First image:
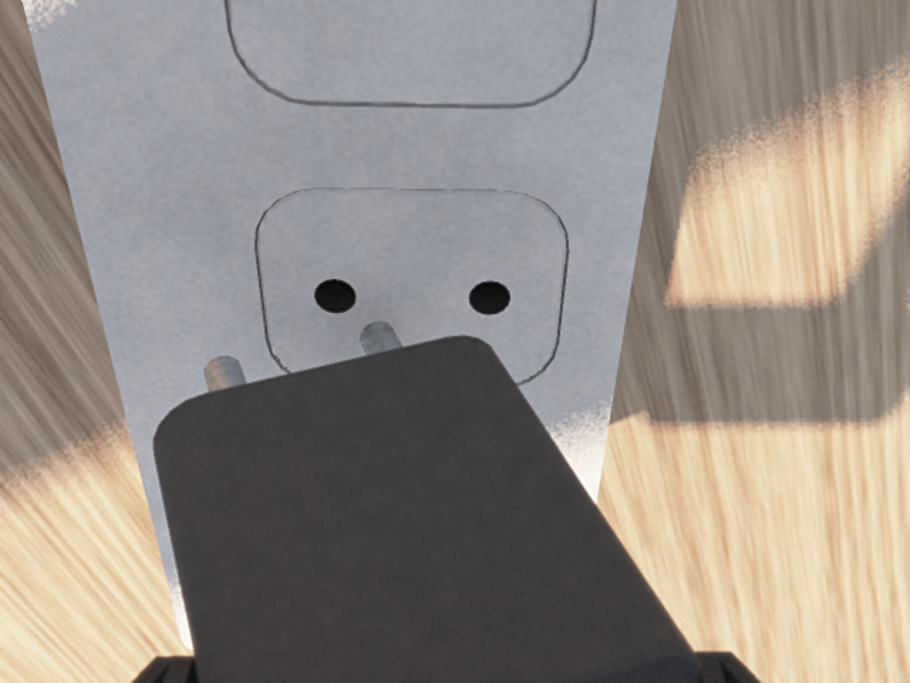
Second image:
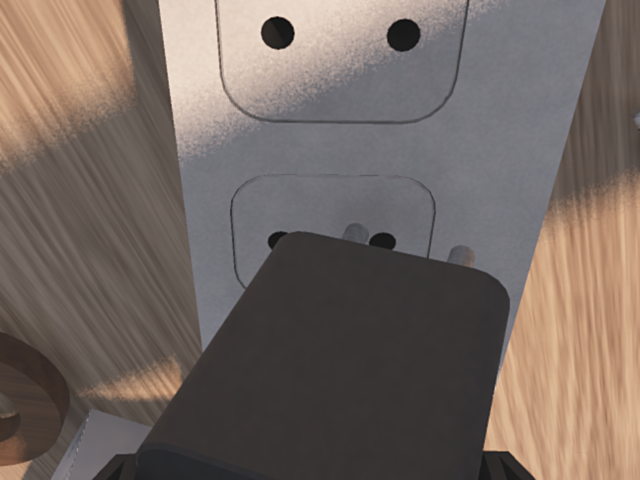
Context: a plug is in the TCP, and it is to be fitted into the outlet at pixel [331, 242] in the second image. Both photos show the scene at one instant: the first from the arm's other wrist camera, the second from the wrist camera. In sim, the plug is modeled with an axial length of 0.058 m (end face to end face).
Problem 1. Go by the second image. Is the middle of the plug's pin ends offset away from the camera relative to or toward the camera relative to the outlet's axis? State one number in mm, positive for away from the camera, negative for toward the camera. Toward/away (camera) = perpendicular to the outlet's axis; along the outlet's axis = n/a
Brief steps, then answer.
The second image: tip at (409, 242), outlet at (331, 242)
The first image: tip at (300, 350), outlet at (412, 297)
Let g be the gap along the axis, d the offset away from the second image's camera, and s the offset to the right in the second image
s ≈ 14.0 mm
In the second image it looks 0.5 mm out along the axis: 0.62 g + 0.78 d - 0.07 s = 0.5
In the first image it looks 6.9 mm out along the axis: 0.58 g - 0.8 d + 0.16 s = 6.9
Solving: g = 5.1 mm, d = -2.1 mm
Answer: -2.1
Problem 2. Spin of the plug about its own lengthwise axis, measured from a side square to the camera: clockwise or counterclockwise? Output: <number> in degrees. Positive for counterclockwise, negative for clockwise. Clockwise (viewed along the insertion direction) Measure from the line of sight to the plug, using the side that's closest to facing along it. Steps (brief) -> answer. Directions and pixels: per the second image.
Across its tip, its midline runs from (347, 228) to (474, 256)
Square to the camera, that would run from (349, 217) to (471, 267)
So it's rolled about 13° counterclockwise
Answer: 13
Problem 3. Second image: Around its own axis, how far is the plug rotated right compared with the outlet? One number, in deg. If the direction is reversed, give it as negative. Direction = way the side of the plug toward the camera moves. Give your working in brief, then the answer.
Across its tip, its midline runs from (347, 228) to (474, 256)
Matched to the outlet, that would run from (347, 228) to (474, 257)
So it's rolled about 1° left
Answer: -1
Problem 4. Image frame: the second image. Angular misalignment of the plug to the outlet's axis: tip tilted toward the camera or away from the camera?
away
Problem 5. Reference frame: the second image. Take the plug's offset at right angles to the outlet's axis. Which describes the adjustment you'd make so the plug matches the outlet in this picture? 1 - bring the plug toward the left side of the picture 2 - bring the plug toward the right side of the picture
1
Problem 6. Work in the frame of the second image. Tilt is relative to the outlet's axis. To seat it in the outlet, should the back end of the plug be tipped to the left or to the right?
right
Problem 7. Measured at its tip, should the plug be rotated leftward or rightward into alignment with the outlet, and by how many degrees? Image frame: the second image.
Leftward, 20°
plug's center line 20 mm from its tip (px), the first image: (346, 460)
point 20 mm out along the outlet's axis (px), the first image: (408, 405)
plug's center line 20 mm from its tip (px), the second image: (379, 315)
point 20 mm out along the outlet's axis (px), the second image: (335, 317)
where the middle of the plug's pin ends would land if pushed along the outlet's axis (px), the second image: (406, 224)
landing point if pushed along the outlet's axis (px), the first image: (305, 324)
